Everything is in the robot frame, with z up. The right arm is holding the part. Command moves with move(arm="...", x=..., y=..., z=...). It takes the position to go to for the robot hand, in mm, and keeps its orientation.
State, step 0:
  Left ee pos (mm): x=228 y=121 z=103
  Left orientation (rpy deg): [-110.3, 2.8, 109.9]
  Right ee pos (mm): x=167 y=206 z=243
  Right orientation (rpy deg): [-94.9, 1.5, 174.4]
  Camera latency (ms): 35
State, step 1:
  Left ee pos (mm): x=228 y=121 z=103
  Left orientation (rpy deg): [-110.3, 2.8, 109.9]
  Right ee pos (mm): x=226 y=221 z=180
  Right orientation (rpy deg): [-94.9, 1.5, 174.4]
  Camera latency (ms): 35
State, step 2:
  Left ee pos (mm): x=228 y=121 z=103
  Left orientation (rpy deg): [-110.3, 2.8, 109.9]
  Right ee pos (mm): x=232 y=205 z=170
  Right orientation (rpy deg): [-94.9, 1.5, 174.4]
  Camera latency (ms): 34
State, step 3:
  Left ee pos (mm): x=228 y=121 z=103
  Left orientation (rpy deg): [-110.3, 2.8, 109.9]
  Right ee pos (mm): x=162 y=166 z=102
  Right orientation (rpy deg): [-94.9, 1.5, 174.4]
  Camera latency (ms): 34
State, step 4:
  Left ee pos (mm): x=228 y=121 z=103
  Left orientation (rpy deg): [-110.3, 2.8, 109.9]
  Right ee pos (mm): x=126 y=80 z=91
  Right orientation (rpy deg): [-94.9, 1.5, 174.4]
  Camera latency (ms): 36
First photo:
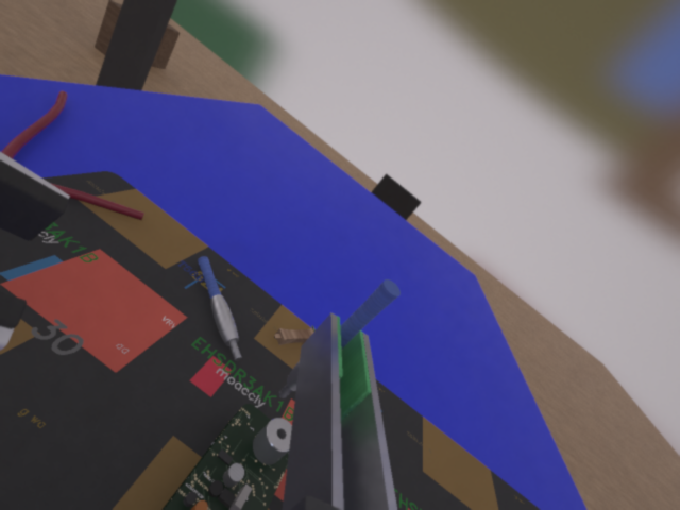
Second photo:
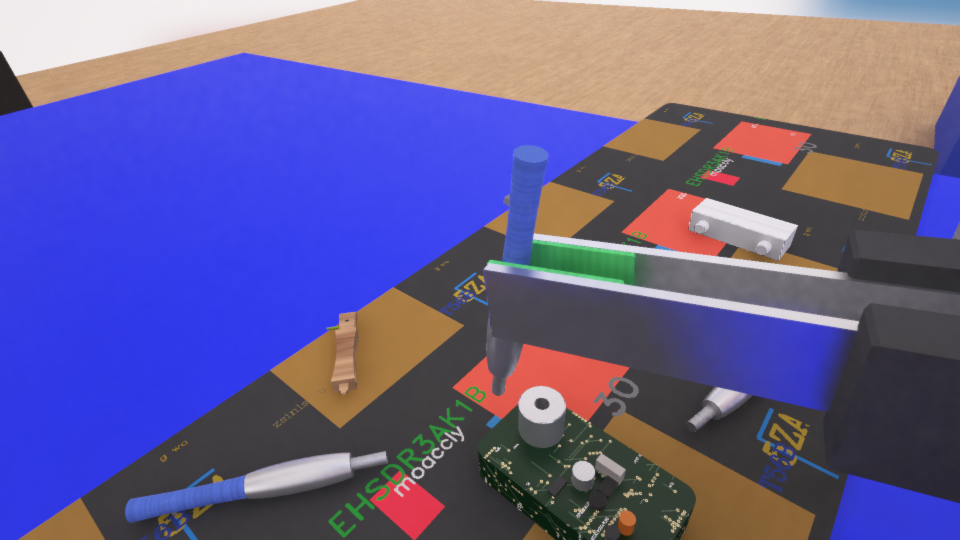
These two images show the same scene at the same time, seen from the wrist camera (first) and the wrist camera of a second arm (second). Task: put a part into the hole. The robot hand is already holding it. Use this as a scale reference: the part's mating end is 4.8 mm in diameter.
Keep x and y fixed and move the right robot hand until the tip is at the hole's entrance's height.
move(arm="right", x=126, y=80, z=81)
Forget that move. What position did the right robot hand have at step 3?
x=162 y=166 z=102
